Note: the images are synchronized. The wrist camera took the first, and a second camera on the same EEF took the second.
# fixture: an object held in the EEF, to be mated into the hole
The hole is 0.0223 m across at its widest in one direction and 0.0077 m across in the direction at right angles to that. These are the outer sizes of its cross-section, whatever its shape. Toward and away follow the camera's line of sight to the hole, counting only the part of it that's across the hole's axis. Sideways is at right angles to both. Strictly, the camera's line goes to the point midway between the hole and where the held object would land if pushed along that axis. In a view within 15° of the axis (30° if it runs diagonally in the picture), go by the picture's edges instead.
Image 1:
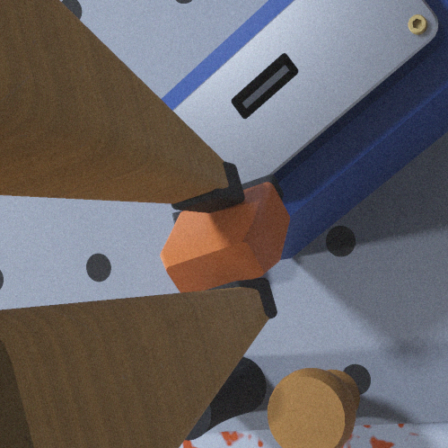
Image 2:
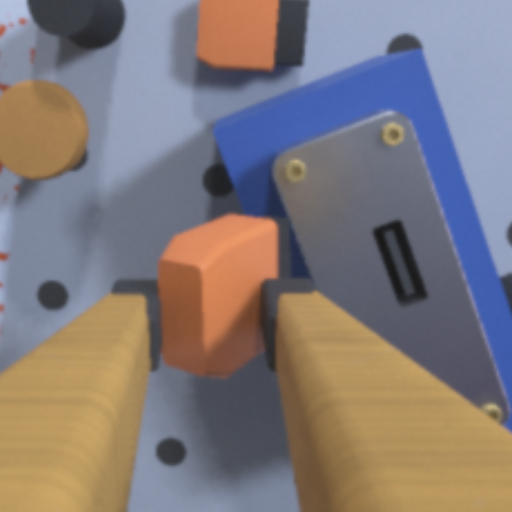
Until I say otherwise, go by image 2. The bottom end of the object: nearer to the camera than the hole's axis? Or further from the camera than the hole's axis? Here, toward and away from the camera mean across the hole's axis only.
Nearer

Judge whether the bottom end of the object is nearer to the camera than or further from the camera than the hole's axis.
Nearer

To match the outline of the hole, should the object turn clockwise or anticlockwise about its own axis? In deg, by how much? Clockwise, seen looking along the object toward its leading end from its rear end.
Anticlockwise, 20.4°

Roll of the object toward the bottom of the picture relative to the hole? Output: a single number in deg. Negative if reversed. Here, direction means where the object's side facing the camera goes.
20.4

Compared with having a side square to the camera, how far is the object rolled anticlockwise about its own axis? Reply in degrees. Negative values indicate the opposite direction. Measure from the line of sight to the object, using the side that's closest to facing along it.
-34.2

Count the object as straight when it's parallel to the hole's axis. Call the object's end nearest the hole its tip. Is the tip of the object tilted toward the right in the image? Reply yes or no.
yes

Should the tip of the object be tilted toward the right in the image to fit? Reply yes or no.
no

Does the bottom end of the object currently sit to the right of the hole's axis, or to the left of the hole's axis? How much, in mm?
Left, 24.7 mm
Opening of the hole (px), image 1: (264, 86)
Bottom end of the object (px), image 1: (242, 196)
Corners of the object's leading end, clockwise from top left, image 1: (199, 198), (273, 172), (285, 195), (212, 220)
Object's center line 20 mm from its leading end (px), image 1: (227, 237)
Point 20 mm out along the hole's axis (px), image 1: (234, 74)
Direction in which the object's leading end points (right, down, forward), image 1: [0.01, -0.54, 0.84]
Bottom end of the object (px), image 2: (275, 264)
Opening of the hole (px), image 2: (400, 263)
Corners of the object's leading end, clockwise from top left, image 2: (261, 214), (290, 218), (290, 314), (262, 308)
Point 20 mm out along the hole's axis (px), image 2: (423, 288)
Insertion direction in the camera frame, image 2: [0.08, -0.18, 0.98]
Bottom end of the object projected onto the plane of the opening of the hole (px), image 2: (269, 240)
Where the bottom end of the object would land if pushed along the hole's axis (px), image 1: (276, 198)

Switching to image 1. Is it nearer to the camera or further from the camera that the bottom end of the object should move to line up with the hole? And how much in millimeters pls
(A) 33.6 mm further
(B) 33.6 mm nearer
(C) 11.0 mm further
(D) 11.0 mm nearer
C

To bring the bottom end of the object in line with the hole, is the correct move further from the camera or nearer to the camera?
Further
